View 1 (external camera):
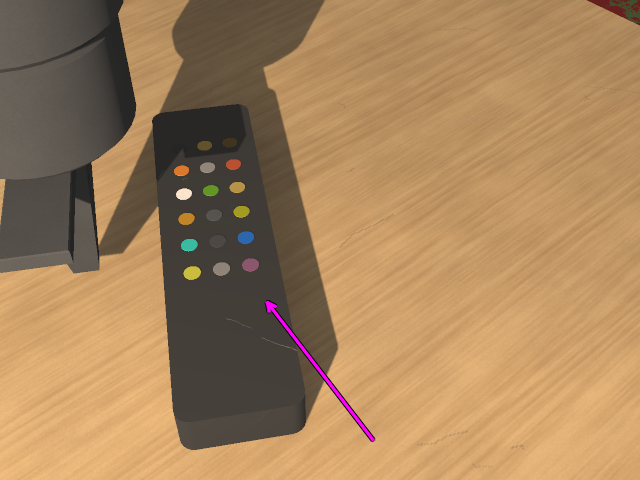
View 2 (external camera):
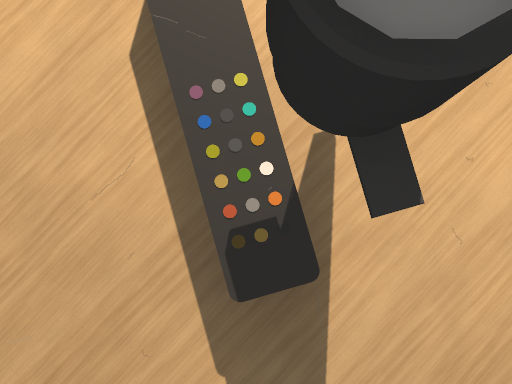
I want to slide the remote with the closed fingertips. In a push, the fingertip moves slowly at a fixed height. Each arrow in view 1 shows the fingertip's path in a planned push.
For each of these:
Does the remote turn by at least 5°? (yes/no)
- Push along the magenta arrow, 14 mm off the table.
yes
